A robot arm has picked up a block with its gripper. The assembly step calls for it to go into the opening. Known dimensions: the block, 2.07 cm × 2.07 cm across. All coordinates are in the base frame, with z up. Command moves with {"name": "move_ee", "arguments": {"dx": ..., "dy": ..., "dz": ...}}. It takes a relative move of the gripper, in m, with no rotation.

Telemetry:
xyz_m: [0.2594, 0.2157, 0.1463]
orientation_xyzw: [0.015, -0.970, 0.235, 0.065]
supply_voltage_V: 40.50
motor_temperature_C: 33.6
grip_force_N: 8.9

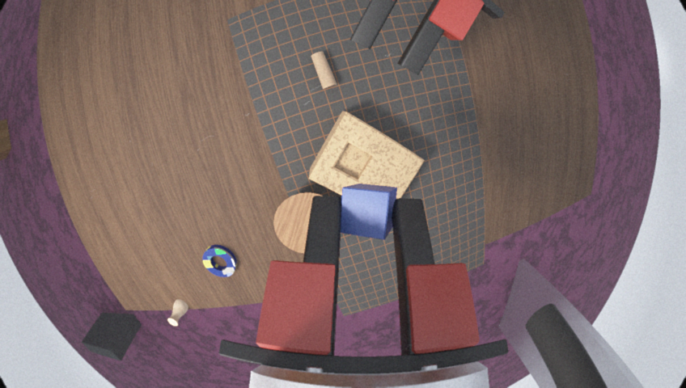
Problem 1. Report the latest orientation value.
[0.015, -0.970, 0.235, 0.065]
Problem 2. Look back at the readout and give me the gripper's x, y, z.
[0.2594, 0.2157, 0.1463]
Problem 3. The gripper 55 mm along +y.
{"name": "move_ee", "arguments": {"dx": 0.0000, "dy": 0.0550, "dz": 0.0000}}
